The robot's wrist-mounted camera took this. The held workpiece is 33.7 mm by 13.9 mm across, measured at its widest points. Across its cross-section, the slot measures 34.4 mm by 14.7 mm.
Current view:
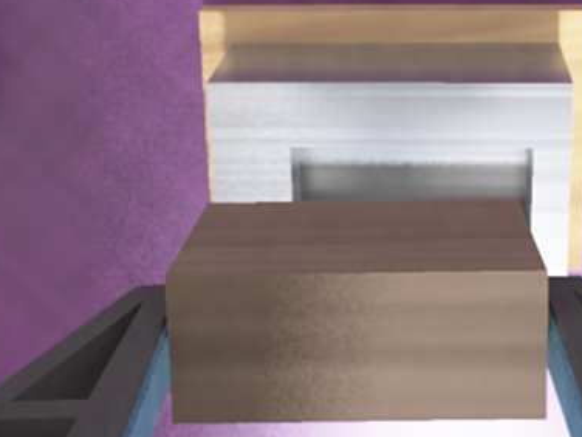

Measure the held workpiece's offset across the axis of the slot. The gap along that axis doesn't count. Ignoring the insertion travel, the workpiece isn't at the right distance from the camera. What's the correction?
Move it farther from the camera.

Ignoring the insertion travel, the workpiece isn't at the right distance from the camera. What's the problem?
It's too close to the camera.

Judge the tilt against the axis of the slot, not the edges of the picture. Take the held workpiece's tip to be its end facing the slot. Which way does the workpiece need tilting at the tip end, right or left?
Right

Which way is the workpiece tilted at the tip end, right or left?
Left

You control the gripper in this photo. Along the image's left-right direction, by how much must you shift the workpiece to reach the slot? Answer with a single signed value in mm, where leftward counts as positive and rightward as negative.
-5.0 mm

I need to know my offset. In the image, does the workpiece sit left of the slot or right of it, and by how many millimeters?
Left of it, 5.0 mm

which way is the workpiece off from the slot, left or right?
left

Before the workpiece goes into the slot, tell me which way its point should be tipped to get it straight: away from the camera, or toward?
Toward

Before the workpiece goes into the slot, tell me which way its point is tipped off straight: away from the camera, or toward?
Away
